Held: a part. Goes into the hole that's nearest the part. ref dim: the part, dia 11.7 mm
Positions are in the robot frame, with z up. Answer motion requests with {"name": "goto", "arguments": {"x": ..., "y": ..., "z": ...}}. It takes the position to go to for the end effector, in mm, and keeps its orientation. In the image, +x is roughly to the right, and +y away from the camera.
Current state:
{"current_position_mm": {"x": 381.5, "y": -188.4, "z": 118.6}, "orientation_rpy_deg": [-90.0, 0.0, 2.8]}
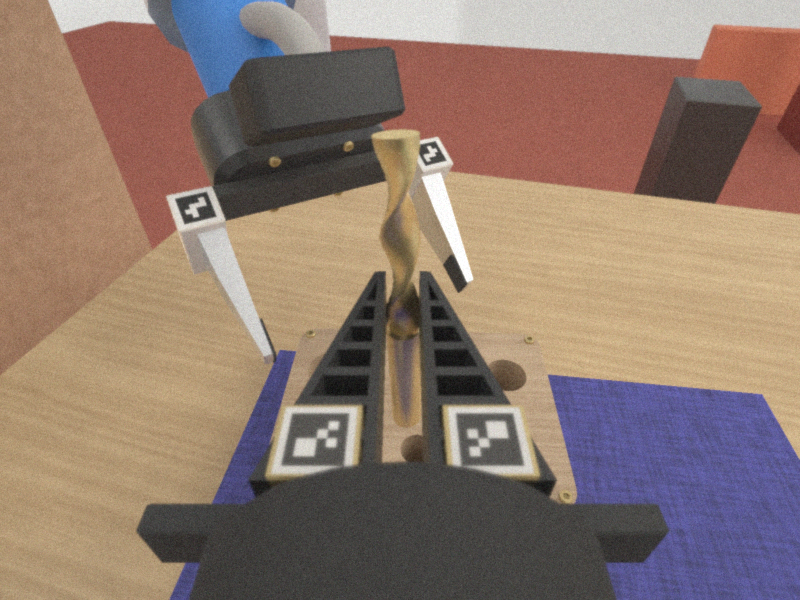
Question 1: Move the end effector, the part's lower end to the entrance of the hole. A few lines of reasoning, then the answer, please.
Now at {"x": 381.5, "y": -188.4, "z": 118.6}
Move by {"x": 4.8, "y": 0.8, "z": -24.8}
x: 381.5 + 4.8 = 386.3
y: -188.4 + 0.8 = -187.6
z: 118.6 - 24.8 = 93.8
Final answer: {"name": "goto", "arguments": {"x": 386.3, "y": -187.6, "z": 93.8}}
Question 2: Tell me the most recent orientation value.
[-90.0, 0.0, 2.8]
